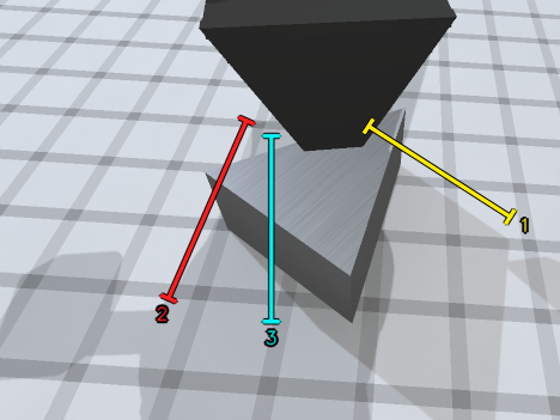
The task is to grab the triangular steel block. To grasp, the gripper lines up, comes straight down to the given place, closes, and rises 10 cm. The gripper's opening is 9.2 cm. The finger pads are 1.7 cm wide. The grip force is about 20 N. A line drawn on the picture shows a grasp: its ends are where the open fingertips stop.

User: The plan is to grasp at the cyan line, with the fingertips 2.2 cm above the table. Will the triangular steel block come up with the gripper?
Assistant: No.
